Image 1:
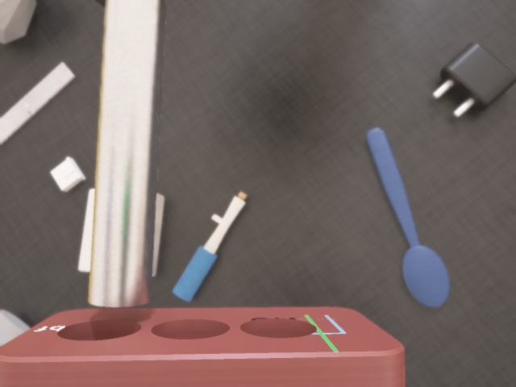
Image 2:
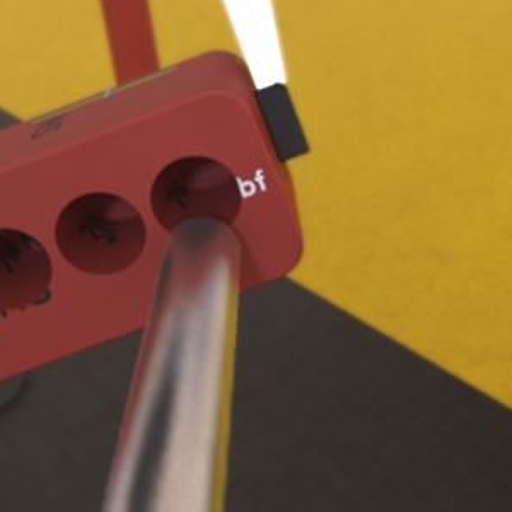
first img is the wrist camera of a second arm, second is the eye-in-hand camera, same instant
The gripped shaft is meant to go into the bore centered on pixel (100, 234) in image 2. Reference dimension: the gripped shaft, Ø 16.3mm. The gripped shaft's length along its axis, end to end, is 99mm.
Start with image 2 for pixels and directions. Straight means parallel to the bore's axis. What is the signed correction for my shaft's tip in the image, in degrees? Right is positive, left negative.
-2°
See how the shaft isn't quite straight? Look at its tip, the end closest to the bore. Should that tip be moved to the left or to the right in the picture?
Left
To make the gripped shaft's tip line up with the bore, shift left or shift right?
left
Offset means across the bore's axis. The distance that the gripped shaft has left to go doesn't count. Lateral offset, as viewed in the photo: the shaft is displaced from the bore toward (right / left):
Right
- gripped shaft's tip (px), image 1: (120, 300)
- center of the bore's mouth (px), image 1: (190, 328)
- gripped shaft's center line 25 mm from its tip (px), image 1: (125, 208)
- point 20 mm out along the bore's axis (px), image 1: (192, 248)
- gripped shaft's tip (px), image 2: (202, 252)
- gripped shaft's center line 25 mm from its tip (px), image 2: (193, 311)
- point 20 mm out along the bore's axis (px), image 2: (86, 277)
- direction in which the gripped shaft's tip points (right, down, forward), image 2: [-0.02, -0.29, 0.96]
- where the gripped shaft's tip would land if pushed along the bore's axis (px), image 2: (203, 242)
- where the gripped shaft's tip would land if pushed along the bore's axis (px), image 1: (119, 319)
